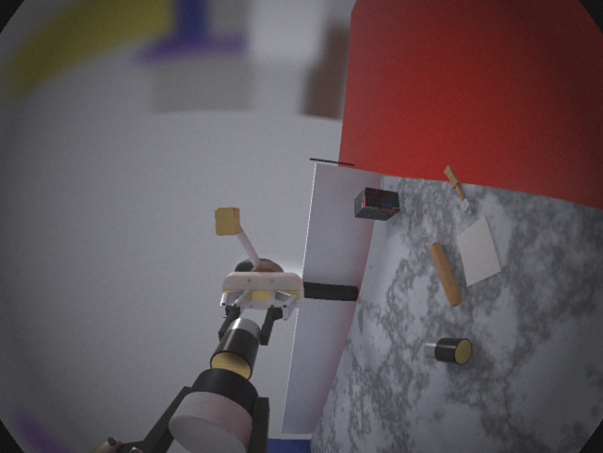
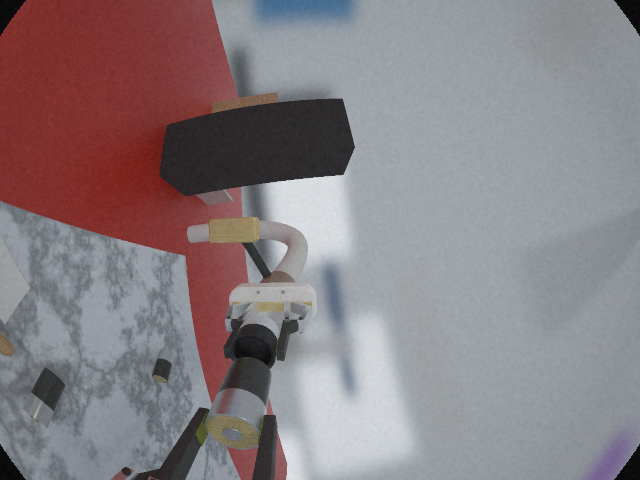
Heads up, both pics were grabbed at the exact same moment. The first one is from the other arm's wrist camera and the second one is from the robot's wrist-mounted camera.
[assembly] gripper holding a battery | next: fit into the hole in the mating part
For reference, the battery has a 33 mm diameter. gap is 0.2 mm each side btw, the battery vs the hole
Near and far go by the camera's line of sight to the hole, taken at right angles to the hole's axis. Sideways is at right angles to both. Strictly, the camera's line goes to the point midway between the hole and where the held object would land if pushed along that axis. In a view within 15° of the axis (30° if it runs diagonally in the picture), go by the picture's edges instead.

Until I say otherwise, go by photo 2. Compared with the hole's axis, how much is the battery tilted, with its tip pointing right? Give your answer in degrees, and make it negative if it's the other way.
-0.9
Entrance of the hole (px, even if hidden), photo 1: [226, 392]
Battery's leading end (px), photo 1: [230, 368]
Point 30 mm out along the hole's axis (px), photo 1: [236, 367]
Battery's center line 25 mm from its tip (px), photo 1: [237, 351]
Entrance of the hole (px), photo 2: [251, 354]
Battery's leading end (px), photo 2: [250, 374]
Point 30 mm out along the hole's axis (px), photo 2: [244, 375]
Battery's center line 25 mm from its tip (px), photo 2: [244, 394]
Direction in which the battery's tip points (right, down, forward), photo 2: [-0.08, -0.07, 0.99]
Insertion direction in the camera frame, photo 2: [-0.06, -0.08, 1.00]
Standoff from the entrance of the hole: 28.4 mm
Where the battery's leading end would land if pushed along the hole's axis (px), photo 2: [256, 355]
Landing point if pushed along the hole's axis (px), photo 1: [220, 392]
